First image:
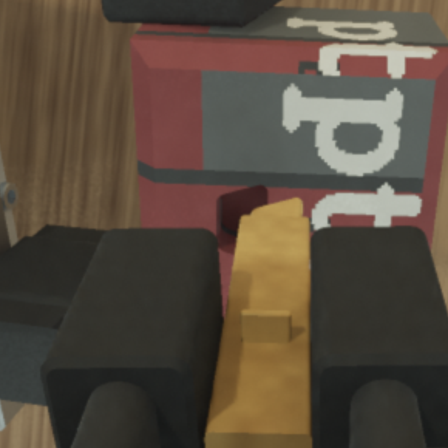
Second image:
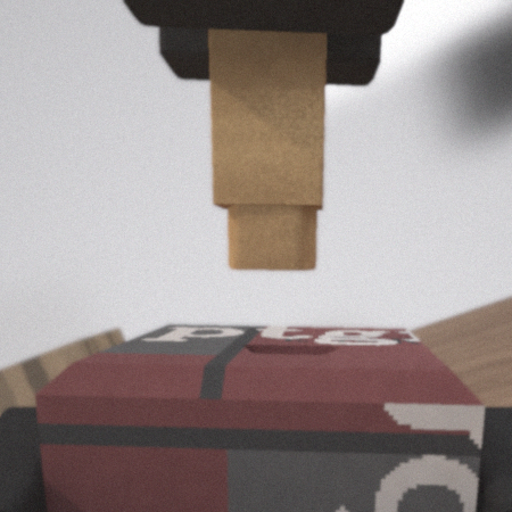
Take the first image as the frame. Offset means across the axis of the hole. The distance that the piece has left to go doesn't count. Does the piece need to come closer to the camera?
No.

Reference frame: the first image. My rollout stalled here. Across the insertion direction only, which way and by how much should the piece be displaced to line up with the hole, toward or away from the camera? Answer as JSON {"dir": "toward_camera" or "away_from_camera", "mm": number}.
{"dir": "away_from_camera", "mm": 3}

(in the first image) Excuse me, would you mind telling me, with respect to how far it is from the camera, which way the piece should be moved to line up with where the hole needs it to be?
Farther from the camera

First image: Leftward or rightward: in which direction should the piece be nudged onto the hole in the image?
Leftward

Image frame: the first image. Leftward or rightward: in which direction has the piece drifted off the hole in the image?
Rightward
